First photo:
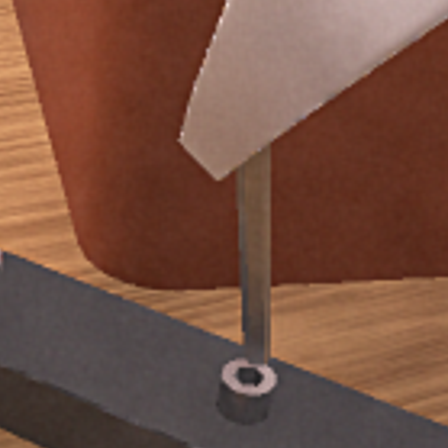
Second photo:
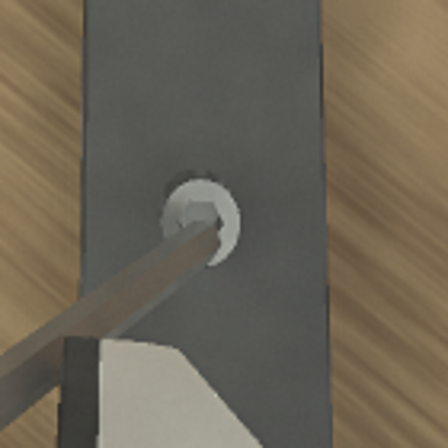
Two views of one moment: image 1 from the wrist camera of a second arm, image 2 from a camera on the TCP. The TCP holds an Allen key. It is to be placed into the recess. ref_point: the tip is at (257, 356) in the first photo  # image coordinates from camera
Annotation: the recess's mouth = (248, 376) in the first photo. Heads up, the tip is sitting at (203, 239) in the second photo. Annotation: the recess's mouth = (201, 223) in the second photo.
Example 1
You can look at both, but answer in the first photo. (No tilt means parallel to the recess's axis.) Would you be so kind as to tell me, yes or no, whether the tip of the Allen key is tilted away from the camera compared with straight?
Yes
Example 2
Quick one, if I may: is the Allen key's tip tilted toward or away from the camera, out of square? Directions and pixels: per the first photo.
Away
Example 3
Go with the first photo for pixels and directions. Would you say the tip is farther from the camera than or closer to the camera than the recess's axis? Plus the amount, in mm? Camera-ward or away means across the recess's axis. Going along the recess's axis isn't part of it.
Closer, 0.2 mm
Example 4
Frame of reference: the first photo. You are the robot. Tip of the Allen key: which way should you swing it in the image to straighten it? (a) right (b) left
b
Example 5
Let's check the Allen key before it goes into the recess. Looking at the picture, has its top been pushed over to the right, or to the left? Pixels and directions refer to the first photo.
Left
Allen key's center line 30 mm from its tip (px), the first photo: (253, 176)
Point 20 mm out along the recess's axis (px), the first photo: (277, 230)
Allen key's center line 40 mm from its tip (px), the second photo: (18, 378)
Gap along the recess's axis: 3.3 mm
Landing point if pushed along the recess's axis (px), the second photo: (200, 230)
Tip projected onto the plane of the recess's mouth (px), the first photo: (252, 378)
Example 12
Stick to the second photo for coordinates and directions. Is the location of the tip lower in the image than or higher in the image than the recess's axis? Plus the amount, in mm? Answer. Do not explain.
Lower, 0.5 mm
